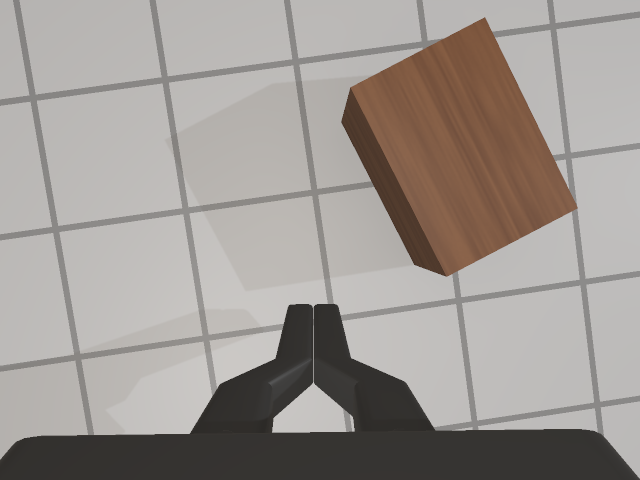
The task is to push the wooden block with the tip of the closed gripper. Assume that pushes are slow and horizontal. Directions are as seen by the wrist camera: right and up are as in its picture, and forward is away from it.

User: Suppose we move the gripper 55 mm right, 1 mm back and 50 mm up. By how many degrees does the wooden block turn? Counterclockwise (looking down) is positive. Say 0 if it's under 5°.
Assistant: 37

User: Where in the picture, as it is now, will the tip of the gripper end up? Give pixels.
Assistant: [463, 180]
